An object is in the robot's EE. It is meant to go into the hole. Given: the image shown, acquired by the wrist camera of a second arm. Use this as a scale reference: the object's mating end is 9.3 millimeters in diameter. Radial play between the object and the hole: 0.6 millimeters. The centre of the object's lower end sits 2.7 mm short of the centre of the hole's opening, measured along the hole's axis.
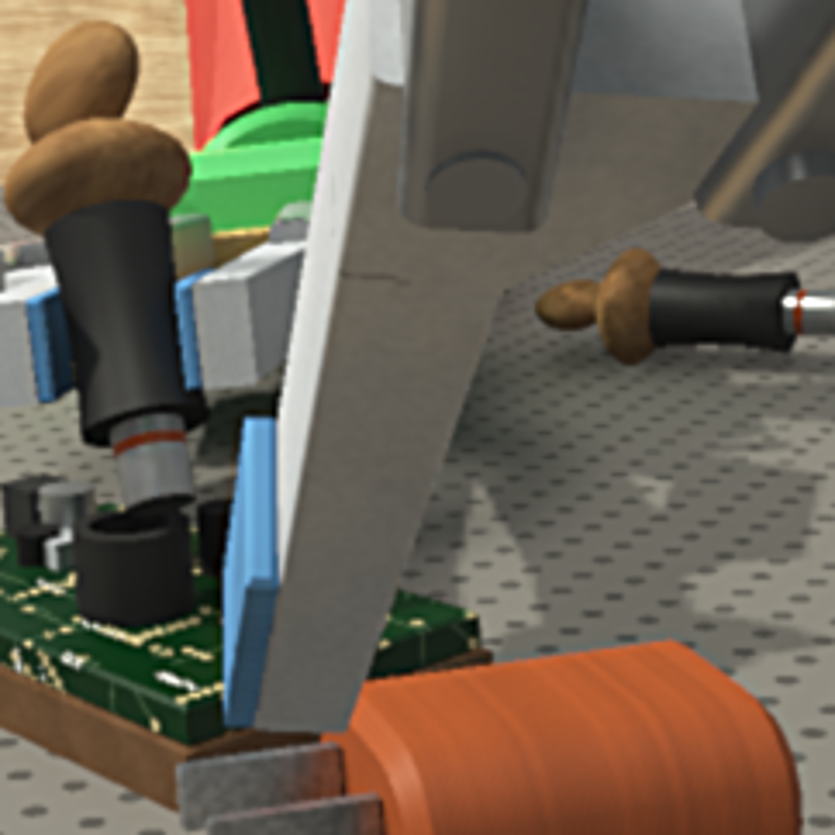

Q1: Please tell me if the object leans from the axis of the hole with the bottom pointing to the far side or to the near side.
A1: Near side

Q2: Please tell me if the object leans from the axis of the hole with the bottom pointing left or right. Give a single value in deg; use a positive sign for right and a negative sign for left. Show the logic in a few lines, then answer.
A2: Bottom at (161, 504)
50 mm back along its center line: (88, 135)
If it were straight, that would be at (130, 90)
The difference has a component of 45.7 px left
At about 8.16 px/mm, that's 45.7 / 8.16 = 5.6 mm
Its back end leans asin(5.6 / 50) = 6° that way, so its bottom points right
Final answer: +6

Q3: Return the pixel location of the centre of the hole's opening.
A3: (130, 523)

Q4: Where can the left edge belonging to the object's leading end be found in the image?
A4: (126, 511)

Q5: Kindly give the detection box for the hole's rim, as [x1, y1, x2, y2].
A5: [88, 511, 171, 535]

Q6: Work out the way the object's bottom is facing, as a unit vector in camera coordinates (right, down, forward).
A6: [0.19, 0.96, -0.20]

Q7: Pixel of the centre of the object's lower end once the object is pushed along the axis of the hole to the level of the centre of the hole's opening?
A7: (163, 525)
